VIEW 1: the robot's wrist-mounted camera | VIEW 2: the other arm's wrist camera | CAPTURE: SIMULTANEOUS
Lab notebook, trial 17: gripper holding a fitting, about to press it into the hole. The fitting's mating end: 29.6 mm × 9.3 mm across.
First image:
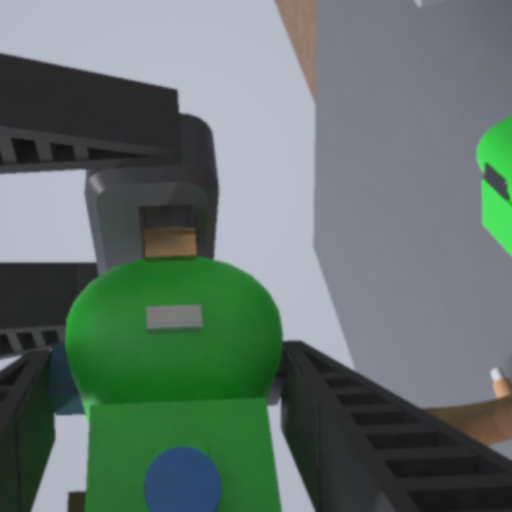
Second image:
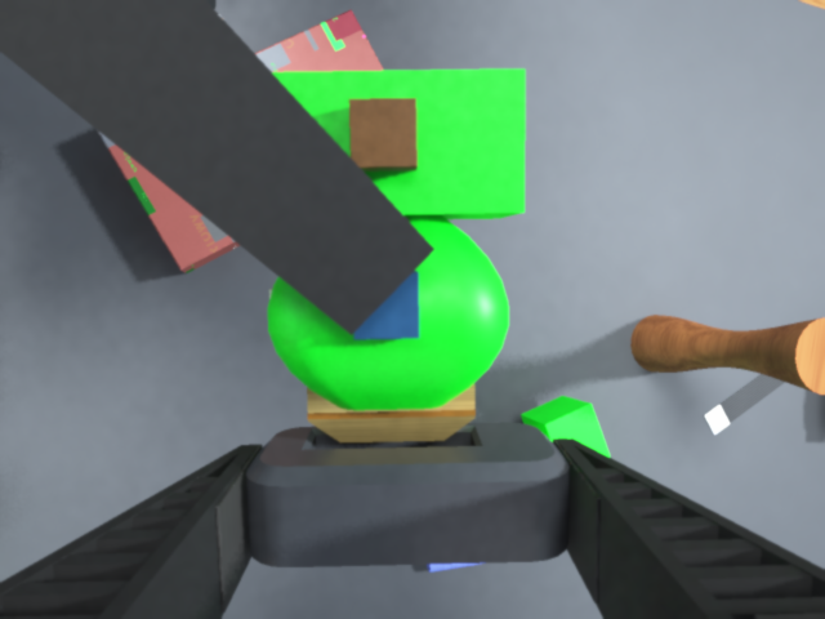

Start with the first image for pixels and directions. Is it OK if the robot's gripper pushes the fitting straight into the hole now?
Yes. It's lined up and straight, so guide it straight in.
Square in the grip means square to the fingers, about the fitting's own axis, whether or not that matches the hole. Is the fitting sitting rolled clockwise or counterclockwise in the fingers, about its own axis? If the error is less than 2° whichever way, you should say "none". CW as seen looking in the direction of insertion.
none
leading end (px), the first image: [169, 253]
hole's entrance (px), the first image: [169, 252]
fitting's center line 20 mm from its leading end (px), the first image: [173, 341]
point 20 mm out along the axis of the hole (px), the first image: [173, 340]
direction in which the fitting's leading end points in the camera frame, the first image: [-0.04, -0.76, 0.65]
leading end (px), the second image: [392, 436]
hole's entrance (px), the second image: [392, 437]
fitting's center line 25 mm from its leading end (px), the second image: [390, 302]
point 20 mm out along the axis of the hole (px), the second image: [390, 330]
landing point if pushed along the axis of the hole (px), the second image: [392, 437]
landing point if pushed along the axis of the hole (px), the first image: [169, 252]
